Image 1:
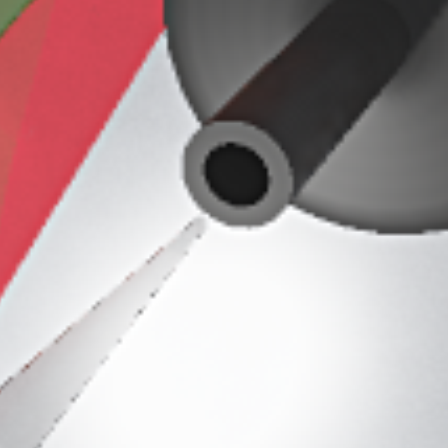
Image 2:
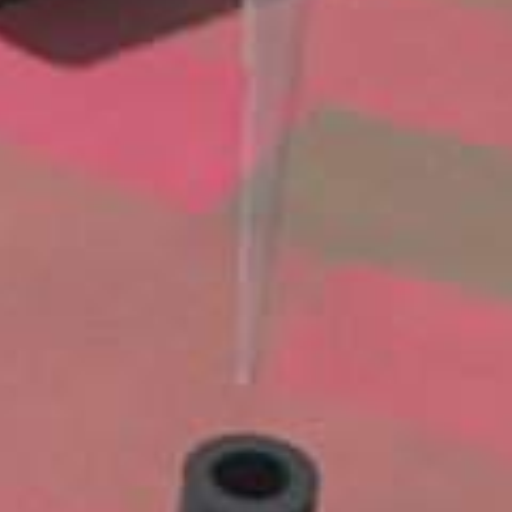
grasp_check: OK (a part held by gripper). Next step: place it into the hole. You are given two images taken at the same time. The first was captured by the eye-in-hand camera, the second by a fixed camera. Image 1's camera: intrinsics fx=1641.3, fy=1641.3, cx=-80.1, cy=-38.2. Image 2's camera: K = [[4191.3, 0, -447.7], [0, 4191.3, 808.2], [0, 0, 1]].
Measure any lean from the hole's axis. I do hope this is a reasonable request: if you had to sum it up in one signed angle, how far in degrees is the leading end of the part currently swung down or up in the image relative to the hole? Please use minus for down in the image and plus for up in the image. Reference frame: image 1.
+1.9°
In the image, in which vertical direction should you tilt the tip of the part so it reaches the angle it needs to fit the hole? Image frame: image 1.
Down
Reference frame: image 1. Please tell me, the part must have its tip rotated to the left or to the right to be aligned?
To the left.
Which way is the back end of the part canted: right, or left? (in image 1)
It's canted left.
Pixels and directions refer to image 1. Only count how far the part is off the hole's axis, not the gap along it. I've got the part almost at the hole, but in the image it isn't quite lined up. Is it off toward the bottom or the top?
bottom
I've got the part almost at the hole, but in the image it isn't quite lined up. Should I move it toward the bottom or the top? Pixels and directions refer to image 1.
top
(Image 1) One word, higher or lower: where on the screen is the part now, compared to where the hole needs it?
lower
